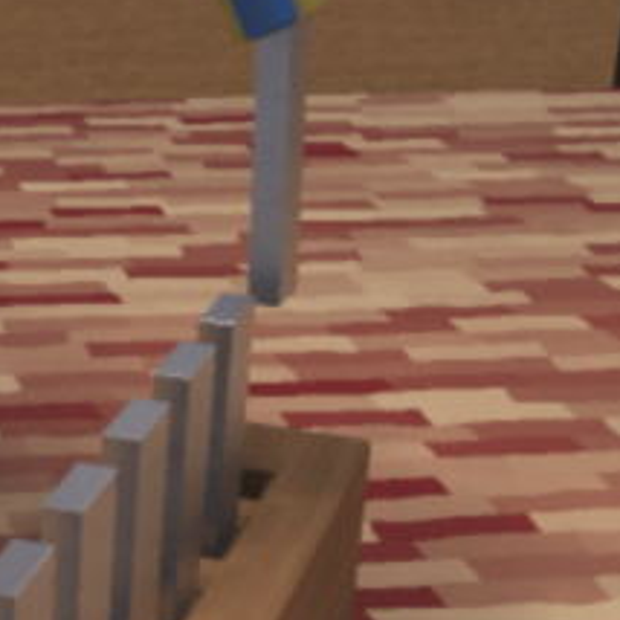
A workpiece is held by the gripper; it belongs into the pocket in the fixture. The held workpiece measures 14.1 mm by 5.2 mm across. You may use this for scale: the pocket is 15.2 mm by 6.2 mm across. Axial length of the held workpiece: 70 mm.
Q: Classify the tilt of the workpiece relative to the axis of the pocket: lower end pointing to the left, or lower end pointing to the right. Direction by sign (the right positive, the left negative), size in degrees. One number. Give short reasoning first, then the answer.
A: Lower end at (272, 298)
30 mm back along its center line: (280, 109)
If it were straight, that would be at (288, 113)
The difference has a component of 8.0 px to the left
At about 6.52 px/mm, that's 8.0 / 6.52 = 1.2 mm
Its back end leans asin(1.2 / 30) = 2° that way, so its lower end points to the right
Answer: +2
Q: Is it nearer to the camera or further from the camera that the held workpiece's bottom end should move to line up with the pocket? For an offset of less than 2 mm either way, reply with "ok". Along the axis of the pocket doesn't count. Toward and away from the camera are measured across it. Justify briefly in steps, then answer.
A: Lower end at (272, 298), pocket at (247, 477)
Gap along the axis ≈ 31.8 mm
Pushed straight in, it lands at (257, 479)
Its miss has a component of 1.0 px nearer to the camera
Scale that way ≈ 2.33 px/mm
Offset = 1.0 / 2.33 = 0.4 mm
Answer: ok
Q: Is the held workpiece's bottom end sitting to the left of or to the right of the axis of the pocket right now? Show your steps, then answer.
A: Lower end at (272, 298), pocket at (247, 477)
Gap along the axis ≈ 31.8 mm
Pushed straight in, it lands at (257, 479)
Its miss has a component of 9.8 px to the right
Scale that way ≈ 6.06 px/mm
Offset = 9.8 / 6.06 = 1.6 mm
Answer: Right
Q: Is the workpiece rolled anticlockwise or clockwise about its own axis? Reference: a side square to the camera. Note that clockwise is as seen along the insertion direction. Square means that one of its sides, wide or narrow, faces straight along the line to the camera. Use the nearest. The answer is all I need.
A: Clockwise
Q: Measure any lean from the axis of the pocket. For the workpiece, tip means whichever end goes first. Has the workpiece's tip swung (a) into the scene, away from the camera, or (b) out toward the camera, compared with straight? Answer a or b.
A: b
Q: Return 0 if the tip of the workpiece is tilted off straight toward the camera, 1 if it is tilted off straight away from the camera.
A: 0
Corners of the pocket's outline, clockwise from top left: (239, 458), (275, 463), (255, 497), (217, 491)
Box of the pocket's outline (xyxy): [217, 458, 275, 497]
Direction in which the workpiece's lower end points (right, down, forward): [0.02, 0.95, 0.30]
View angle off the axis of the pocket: 67 deg
